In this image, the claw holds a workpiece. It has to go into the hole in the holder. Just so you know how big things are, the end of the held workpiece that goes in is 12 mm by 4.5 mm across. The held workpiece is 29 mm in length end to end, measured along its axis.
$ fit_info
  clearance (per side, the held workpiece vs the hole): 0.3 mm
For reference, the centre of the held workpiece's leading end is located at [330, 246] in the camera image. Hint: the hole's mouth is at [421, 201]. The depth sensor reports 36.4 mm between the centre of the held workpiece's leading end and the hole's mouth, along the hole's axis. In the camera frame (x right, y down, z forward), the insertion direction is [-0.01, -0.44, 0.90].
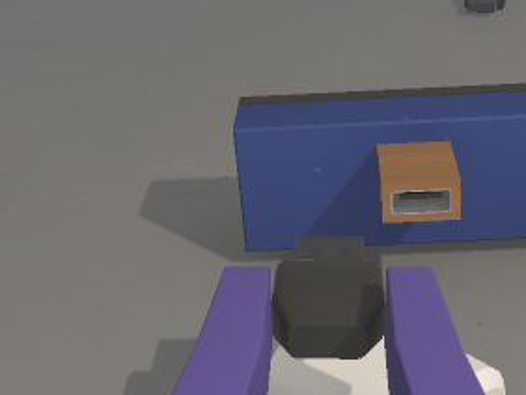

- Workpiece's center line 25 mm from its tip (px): [327, 327]
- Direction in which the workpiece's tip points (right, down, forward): [0.01, -0.44, 0.90]
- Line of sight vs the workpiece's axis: 31 degrees
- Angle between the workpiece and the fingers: 1 degree
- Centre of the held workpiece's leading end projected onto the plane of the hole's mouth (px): [329, 160]
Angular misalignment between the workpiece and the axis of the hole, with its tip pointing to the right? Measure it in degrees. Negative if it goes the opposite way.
+1
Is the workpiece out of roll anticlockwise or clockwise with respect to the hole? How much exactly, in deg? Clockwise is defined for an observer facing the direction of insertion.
Clockwise, 3 degrees
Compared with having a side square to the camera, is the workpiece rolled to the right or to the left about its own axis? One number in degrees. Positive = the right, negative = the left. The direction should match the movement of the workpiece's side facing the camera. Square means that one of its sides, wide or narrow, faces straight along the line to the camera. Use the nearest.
-1
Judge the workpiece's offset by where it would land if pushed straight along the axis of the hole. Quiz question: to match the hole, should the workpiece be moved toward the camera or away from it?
Away from it
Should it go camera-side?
No.
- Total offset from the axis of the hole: 22.6 mm
